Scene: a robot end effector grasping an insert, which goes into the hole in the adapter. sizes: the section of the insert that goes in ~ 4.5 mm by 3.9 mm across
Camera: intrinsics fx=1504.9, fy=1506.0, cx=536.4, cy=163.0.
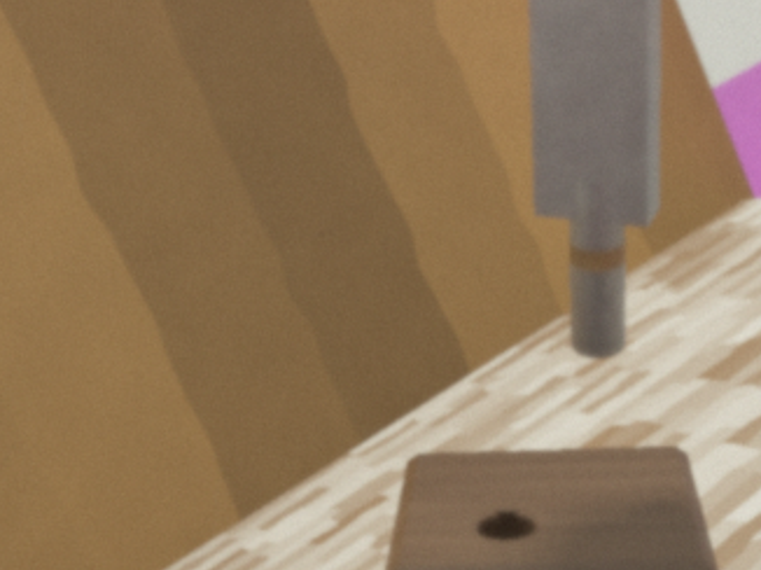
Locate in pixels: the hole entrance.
[506, 526]
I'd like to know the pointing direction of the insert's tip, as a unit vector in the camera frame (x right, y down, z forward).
[0.02, 0.93, 0.36]
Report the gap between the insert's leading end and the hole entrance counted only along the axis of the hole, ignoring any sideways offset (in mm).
12.8
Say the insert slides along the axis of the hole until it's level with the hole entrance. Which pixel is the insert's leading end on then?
[601, 511]
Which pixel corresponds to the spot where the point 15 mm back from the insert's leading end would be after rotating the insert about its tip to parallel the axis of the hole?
[593, 141]
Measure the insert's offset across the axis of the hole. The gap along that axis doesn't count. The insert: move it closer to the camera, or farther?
Closer
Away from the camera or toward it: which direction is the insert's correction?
Toward the camera.
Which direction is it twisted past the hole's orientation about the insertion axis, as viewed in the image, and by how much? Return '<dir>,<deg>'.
clockwise,18.1
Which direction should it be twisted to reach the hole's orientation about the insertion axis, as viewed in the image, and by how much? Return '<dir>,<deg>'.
counterclockwise,18.1
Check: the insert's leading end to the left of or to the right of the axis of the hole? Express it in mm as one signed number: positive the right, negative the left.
7.0
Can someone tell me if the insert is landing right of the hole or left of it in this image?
It's landing right of it.
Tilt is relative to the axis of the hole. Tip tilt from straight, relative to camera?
9.6° away from the camera.
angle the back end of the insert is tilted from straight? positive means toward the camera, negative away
+9.6°
